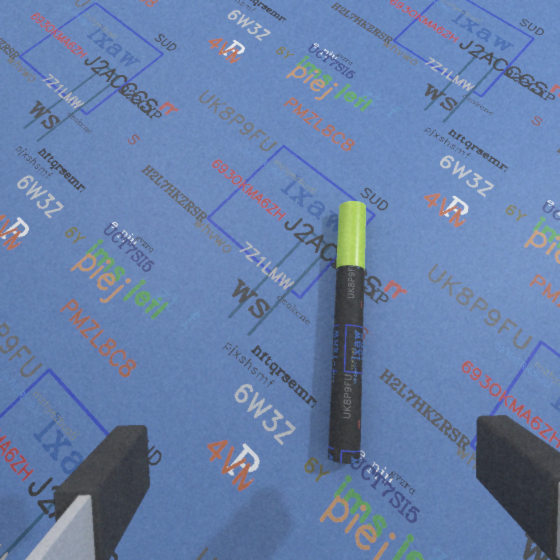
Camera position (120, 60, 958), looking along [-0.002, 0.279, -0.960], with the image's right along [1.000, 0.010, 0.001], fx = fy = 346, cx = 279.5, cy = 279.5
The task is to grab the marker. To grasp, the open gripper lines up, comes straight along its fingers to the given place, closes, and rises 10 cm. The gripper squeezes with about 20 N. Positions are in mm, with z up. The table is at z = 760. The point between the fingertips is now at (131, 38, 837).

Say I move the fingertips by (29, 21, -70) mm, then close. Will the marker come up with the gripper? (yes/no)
yes

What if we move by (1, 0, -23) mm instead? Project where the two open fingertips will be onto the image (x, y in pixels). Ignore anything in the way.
(173, 443) and (445, 436)

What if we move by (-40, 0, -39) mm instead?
(87, 436) and (331, 429)

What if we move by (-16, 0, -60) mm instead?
(160, 430) and (375, 424)

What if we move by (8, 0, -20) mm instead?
(190, 444) and (467, 436)

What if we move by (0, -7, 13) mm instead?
(130, 492) and (503, 481)
